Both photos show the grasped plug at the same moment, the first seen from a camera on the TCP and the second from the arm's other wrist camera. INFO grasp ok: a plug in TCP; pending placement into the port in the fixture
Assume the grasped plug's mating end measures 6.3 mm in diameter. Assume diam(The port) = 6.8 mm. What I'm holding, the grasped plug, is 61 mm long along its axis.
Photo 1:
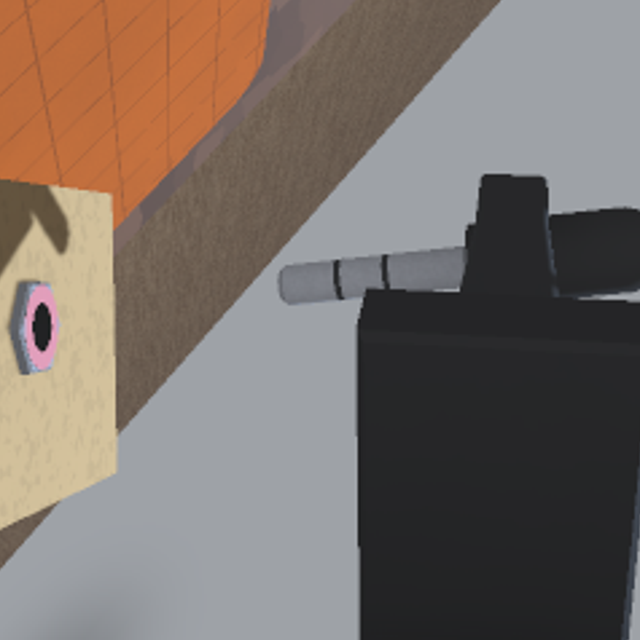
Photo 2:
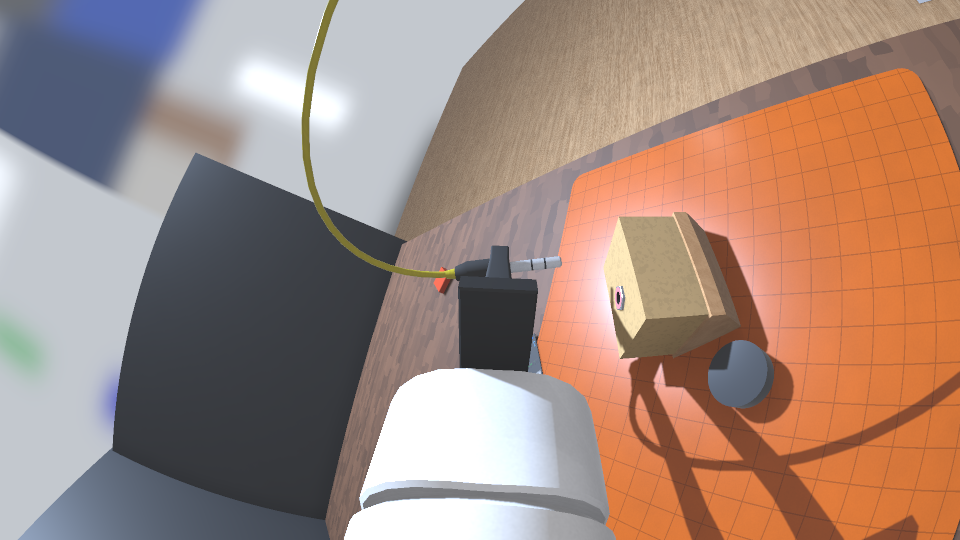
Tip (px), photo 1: (281, 286)
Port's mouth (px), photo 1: (42, 327)
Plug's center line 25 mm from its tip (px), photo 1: (440, 269)
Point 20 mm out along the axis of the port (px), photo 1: (185, 324)
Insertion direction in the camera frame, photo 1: [-0.99, 0.02, 0.10]
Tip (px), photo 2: (561, 261)
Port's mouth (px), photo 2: (618, 298)
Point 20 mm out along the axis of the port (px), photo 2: (581, 299)
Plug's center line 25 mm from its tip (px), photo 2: (517, 266)
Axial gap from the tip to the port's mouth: 27.3 mm
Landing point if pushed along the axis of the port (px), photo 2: (607, 260)
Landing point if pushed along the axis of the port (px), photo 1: (110, 289)
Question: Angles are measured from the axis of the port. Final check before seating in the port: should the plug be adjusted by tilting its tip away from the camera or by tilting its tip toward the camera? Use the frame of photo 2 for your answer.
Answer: It should be adjusted by tilting its tip 2° away from the camera.
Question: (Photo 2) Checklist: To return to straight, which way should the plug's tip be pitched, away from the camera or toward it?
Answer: The tip should be pitched 2° away from the camera.
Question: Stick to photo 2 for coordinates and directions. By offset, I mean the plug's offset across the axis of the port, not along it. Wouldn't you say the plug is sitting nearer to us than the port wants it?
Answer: No
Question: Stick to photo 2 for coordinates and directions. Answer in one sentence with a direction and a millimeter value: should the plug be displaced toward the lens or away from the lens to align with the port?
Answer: It should be displaced 19.5 mm toward the lens.
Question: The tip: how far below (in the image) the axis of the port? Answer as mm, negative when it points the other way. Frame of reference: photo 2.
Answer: -20.8
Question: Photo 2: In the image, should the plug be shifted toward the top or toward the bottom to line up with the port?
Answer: Toward the bottom
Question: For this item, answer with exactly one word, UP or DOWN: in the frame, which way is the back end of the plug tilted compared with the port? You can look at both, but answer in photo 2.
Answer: DOWN
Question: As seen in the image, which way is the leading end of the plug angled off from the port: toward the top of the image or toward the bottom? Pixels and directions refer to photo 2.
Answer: top
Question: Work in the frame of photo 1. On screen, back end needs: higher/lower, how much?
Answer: Lower, 5°
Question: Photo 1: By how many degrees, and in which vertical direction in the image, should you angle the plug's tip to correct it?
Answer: 5° up
